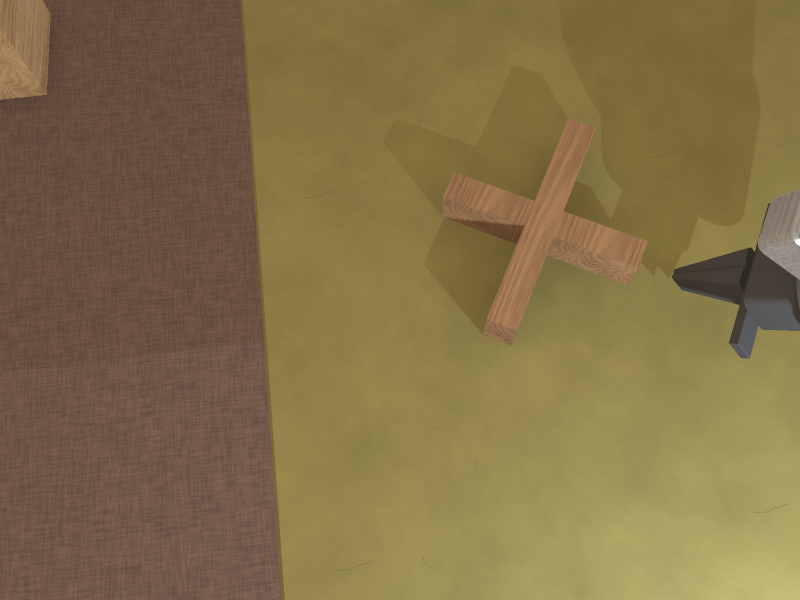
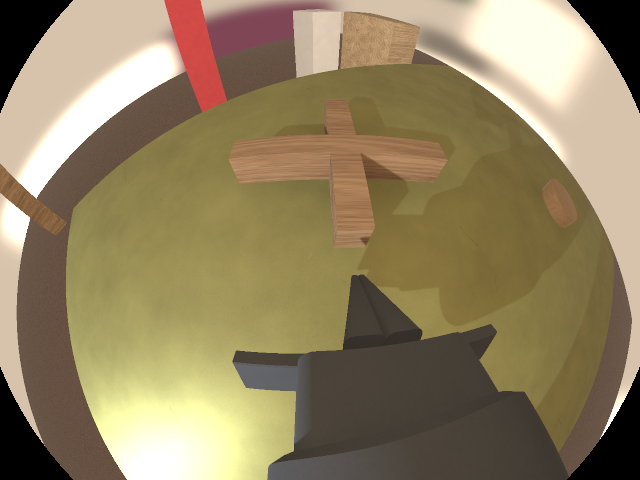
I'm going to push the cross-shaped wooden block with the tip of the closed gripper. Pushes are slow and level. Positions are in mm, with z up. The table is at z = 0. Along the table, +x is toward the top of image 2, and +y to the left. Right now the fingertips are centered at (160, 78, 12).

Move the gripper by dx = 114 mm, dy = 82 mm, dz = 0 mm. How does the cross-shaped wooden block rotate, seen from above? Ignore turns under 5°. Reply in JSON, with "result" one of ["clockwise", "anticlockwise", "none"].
{"result": "clockwise"}

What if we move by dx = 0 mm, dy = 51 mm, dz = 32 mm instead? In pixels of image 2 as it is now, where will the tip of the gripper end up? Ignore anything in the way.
(247, 269)

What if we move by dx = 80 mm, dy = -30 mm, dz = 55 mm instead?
(410, 113)

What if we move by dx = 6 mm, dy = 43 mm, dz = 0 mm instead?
(278, 275)
